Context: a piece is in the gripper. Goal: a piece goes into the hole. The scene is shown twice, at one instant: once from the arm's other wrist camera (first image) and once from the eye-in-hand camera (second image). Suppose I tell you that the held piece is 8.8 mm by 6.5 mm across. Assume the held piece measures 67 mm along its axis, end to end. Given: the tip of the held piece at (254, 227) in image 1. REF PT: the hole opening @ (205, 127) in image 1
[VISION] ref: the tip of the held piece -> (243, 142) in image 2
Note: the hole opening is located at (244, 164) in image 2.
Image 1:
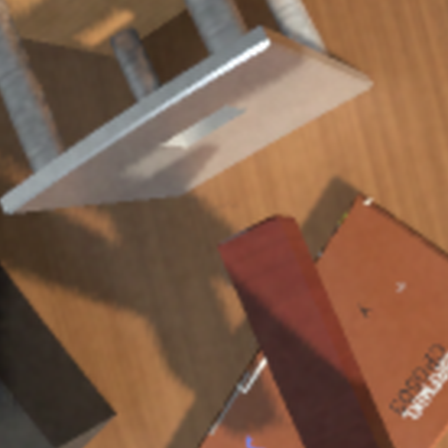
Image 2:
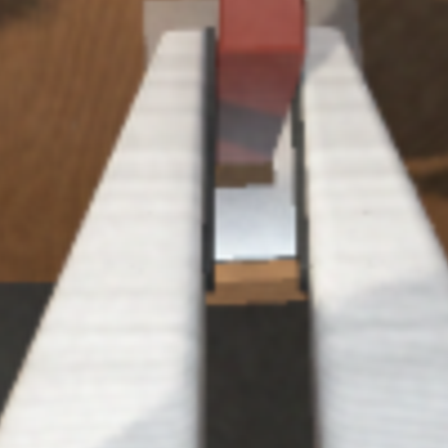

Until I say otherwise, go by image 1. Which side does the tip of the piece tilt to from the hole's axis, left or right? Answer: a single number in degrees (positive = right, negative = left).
+3

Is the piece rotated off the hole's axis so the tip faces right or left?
right

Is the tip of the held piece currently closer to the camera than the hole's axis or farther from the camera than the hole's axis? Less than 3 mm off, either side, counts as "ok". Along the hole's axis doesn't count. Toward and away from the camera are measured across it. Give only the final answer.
ok
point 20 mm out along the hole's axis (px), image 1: (273, 268)
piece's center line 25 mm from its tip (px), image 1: (334, 411)
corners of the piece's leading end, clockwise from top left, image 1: (220, 241), (274, 214), (288, 215), (236, 240)
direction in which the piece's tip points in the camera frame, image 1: [-0.40, -0.92, -0.03]
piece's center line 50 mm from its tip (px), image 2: (256, 62)
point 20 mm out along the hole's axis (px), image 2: (242, 136)
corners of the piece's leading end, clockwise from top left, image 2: (218, 125), (267, 125), (268, 159), (218, 159)
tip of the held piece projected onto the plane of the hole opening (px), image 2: (244, 163)
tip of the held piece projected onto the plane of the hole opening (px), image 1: (206, 127)

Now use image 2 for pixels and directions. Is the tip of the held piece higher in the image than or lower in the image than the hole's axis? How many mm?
higher, 0.3 mm
